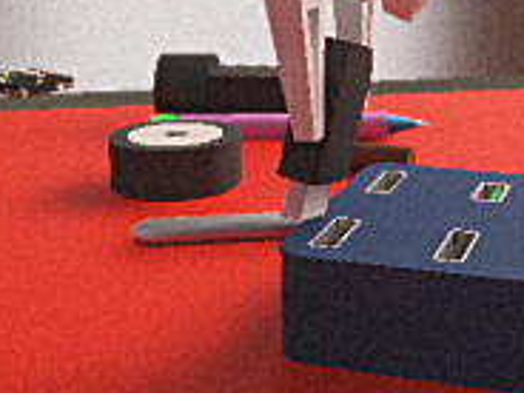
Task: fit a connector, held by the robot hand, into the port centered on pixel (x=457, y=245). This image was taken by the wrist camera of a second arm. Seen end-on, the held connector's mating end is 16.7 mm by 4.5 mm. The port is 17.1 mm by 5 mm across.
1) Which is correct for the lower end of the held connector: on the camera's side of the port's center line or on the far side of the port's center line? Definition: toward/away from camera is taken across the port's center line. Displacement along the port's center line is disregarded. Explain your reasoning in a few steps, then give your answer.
Bottom at [303, 215], port at [457, 245]
Gap along the axis ≈ 3.2 mm
Pushed straight in, it lands at [303, 230]
Its miss has a component of 15.0 px away from the camera
Scale that way ≈ 1.68 px/mm
Offset = 15.0 / 1.68 = 8.9 mm
Final answer: far side

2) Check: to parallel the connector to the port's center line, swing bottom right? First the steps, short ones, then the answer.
Bottom at [303, 215]
30 mm back along its center line: [337, 75]
If it were straight, that would be at [301, 74]
The difference has a component of 34.5 px right
At about 4.9 px/mm, that's 34.5 / 4.9 = 7.0 mm
Its rear end leans asin(7.0 / 30) = 13° that way, so its bottom points left
Final answer: yes

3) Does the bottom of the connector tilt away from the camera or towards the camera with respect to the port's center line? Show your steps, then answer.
If it were straight, the connector would be seen about 71° from end-on
It's seen about 80° from end-on
Its rear end leans 80 - 71 = 9° away from the camera, so its bottom points towards the camera
Final answer: towards

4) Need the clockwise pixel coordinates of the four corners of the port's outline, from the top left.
[454, 230], [477, 232], [460, 261], [435, 258]

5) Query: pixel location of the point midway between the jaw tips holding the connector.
[333, 122]

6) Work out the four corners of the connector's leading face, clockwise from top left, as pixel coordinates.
[278, 216], [306, 209], [325, 214], [299, 222]

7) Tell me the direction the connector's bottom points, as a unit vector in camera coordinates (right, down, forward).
[-0.24, 0.97, 0.03]

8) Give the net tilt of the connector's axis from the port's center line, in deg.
17 deg
